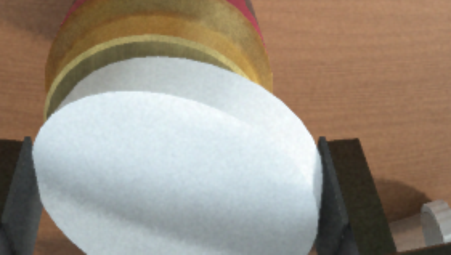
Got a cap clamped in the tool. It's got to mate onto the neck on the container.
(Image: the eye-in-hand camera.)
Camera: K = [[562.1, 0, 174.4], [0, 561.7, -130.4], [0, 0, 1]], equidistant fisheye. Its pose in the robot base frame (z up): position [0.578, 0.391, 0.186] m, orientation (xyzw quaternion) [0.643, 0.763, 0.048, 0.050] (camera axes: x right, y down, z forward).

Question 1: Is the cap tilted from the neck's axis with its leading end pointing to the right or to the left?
Right

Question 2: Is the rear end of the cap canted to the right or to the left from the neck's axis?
Left

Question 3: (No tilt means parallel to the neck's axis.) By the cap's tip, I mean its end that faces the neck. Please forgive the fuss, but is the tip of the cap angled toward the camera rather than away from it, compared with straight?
Yes

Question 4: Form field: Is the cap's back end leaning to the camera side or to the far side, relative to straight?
The back end leans 5° to the far side.

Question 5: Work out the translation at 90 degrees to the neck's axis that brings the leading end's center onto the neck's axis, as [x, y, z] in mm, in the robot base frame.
[0.7, -6.4, 0.0]

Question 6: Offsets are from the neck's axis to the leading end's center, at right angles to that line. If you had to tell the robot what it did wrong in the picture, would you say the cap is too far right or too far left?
I'd say it's too far right.

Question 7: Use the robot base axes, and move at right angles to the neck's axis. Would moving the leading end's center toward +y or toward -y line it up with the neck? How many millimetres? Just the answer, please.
6.4 mm -y

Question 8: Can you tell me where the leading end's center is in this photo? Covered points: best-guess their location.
(183, 170)

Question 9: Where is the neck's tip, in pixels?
(153, 136)

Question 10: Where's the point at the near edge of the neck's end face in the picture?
(156, 41)

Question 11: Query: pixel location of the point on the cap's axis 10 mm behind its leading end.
(168, 204)

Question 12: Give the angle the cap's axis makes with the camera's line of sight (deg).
45

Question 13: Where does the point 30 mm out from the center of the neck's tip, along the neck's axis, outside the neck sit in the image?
(145, 230)

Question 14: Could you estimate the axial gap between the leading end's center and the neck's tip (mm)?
11.9

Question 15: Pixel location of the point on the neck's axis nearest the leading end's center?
(150, 169)

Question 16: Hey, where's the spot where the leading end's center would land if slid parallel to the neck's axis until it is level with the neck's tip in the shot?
(183, 138)
